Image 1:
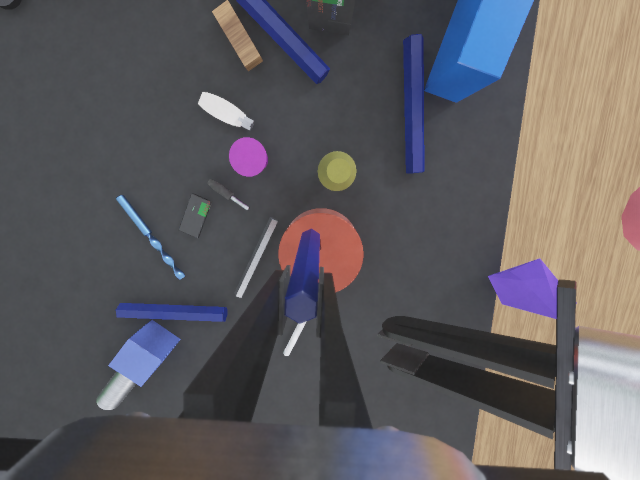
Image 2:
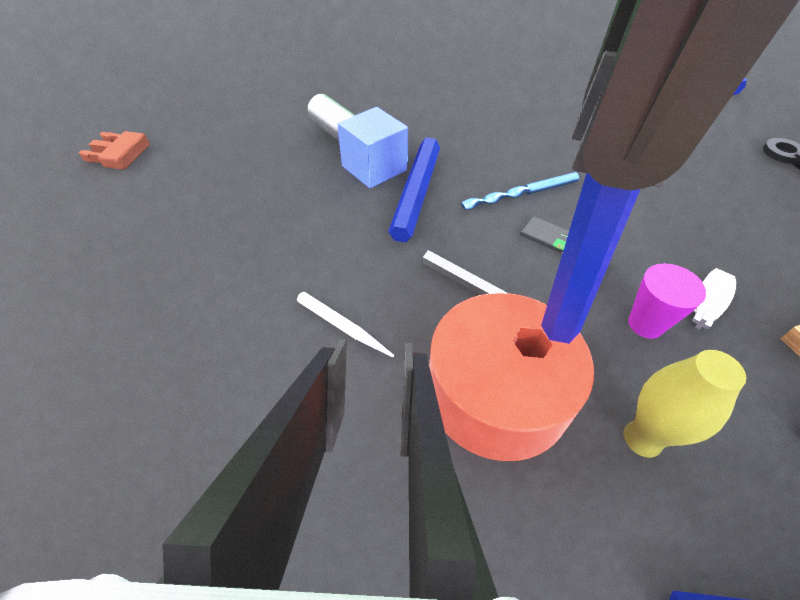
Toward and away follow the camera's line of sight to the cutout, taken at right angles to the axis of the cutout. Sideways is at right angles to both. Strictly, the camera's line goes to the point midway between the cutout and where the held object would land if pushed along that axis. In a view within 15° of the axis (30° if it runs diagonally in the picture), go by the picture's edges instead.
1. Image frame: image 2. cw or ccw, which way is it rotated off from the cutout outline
cw
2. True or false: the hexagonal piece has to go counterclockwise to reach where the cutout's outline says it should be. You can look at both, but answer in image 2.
True.
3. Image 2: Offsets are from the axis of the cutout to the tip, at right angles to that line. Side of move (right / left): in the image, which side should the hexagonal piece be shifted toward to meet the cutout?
Left
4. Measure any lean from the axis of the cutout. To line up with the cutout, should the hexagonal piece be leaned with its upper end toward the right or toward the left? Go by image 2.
Its upper end should be leaned toward the right.
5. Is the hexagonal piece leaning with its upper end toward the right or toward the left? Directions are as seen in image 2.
Its upper end is leaning toward the left.
